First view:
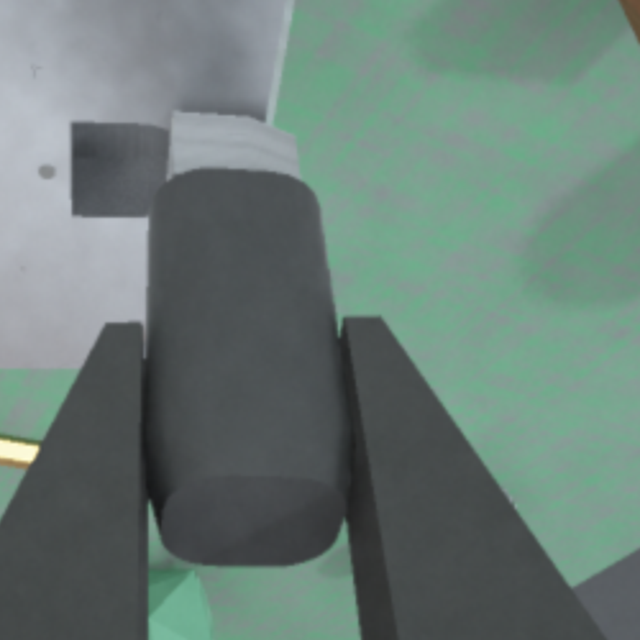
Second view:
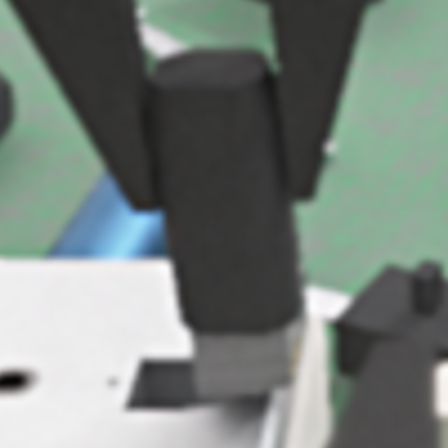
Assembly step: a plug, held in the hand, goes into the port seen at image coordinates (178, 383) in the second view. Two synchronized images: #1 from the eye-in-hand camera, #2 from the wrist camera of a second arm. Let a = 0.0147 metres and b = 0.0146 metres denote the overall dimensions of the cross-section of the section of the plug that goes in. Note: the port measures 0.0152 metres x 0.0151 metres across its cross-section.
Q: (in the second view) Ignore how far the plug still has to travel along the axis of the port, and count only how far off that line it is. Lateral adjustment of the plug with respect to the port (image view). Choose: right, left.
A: Left

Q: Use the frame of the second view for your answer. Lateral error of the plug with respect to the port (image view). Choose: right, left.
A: Right

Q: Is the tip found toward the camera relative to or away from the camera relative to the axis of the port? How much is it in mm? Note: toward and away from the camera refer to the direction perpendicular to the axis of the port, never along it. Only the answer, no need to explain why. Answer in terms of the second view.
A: 0.1 mm away

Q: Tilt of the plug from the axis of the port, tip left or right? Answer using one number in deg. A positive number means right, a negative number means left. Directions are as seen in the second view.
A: +2

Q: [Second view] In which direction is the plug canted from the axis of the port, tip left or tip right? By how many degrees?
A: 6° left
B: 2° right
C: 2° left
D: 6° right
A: B

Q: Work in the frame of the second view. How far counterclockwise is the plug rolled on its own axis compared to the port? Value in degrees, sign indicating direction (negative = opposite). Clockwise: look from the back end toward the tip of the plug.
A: -1

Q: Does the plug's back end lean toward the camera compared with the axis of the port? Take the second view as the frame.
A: no

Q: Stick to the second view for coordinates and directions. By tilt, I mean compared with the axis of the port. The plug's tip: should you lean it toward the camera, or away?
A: away
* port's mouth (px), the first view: [133, 172]
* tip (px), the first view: [228, 165]
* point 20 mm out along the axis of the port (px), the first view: [138, 297]
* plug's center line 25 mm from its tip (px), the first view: [238, 316]
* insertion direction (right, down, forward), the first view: [-0.08, -0.81, 0.59]
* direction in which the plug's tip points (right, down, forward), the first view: [-0.04, -0.77, 0.63]
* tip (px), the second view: [251, 371]
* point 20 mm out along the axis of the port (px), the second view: [164, 274]
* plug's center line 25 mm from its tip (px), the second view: [232, 229]
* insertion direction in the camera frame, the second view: [-0.01, 0.80, 0.60]
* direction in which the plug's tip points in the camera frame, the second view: [0.04, 0.83, 0.56]
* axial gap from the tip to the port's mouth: 0.9 mm
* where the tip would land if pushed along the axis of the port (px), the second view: [252, 375]
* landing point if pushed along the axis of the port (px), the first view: [227, 160]
